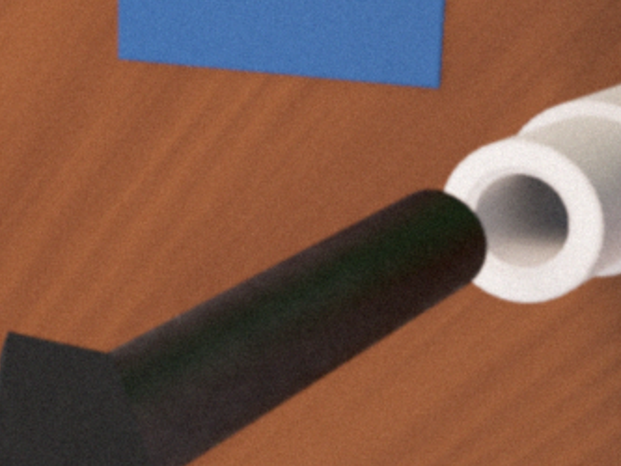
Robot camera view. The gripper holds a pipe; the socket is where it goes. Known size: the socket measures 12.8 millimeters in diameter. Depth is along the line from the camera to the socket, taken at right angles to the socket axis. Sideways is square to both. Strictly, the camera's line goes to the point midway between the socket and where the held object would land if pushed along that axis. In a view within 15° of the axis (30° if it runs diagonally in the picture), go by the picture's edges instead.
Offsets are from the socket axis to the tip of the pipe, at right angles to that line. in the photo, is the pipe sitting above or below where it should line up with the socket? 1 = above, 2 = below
1

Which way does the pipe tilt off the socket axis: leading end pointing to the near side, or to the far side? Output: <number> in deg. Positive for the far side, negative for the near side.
-5

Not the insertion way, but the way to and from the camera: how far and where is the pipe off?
1.6 mm too close to the camera

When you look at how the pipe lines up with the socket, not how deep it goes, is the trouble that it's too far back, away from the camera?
No

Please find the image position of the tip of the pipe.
[437, 239]

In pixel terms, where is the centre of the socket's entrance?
[517, 222]

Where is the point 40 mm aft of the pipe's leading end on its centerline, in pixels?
[230, 360]

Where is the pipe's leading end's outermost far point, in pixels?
[397, 258]

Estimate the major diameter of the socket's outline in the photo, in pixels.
100 px

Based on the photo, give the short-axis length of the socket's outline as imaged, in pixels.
91 px

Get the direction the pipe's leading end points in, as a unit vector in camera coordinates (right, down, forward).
[0.72, -0.29, 0.63]

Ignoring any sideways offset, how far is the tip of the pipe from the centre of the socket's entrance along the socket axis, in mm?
23.2 mm

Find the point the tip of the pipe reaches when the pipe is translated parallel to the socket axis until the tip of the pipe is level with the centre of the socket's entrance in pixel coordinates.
[520, 203]

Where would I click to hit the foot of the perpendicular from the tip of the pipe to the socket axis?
[434, 261]
